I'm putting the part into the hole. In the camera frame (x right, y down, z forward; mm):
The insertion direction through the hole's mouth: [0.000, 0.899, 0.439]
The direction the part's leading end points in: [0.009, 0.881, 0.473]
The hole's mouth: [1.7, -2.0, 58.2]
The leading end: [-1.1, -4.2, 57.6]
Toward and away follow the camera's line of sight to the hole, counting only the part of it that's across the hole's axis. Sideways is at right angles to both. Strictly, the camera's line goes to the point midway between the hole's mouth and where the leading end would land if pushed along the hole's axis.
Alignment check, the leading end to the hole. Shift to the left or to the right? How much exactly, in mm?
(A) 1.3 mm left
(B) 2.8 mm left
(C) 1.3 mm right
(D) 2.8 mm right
D
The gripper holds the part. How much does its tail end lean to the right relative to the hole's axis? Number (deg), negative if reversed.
-1
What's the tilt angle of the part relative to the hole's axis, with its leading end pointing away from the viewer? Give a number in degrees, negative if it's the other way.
2
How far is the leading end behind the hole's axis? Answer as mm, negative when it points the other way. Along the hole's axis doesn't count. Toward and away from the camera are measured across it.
0.5
